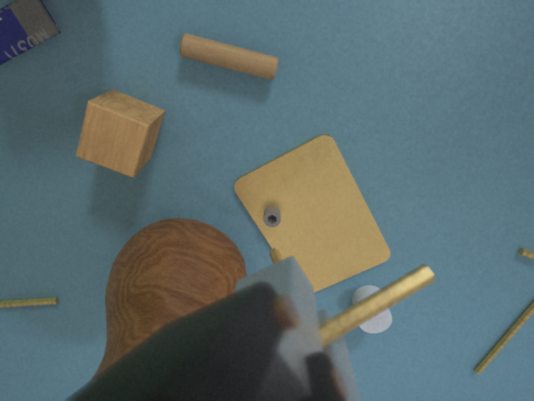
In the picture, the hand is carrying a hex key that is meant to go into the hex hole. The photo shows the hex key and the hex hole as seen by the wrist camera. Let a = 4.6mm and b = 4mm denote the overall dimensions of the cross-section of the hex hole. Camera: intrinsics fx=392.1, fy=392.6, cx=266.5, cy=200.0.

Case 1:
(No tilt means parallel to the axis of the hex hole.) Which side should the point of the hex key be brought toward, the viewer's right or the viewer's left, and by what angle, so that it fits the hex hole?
The viewer's right, 5°
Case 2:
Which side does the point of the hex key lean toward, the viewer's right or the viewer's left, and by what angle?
The viewer's left, 5°
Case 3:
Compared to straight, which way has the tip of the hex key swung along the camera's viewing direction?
Away from the camera
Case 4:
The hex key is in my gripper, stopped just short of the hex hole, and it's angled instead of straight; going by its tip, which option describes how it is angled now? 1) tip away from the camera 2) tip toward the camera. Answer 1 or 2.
1
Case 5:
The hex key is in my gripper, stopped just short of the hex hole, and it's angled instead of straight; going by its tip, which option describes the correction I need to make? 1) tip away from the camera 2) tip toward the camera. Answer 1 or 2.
2
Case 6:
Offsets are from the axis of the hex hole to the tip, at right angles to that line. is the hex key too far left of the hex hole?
no
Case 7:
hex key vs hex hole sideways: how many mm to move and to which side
0.7 mm, left
